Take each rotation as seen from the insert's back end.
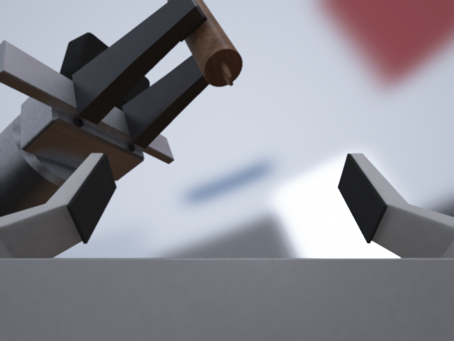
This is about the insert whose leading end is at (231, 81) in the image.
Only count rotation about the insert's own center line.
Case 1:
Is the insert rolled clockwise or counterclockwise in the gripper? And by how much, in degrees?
20° counterclockwise
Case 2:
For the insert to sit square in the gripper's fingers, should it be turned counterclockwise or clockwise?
clockwise
